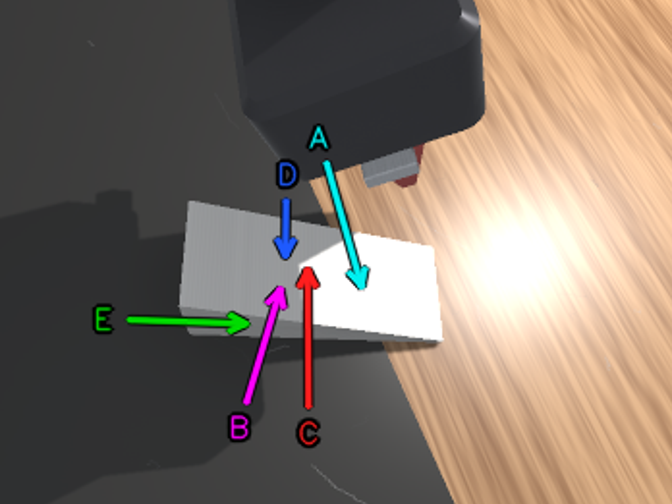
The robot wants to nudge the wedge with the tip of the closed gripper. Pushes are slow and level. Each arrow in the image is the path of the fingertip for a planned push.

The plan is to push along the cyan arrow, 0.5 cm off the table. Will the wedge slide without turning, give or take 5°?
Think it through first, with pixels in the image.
The push goes from (326, 163) to (361, 285).
In the image, it goes mostly down.
The center of mass is at (281, 278). Projected to the push's height, it's at (280, 285).
The push's line passes right of the center of mass.
Pushing down, right of the center of mass, turns it clockwise.
Answer: No
